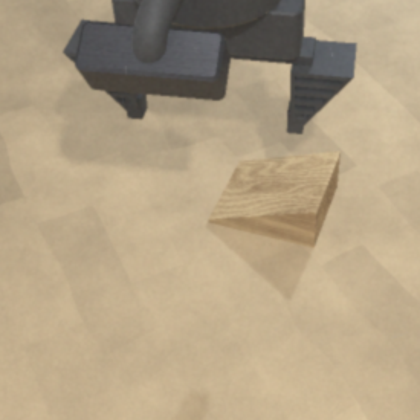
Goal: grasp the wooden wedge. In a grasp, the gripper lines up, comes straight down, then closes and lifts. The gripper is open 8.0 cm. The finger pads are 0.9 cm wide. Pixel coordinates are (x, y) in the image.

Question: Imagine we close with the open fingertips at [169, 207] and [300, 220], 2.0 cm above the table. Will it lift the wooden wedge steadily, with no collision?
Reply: No
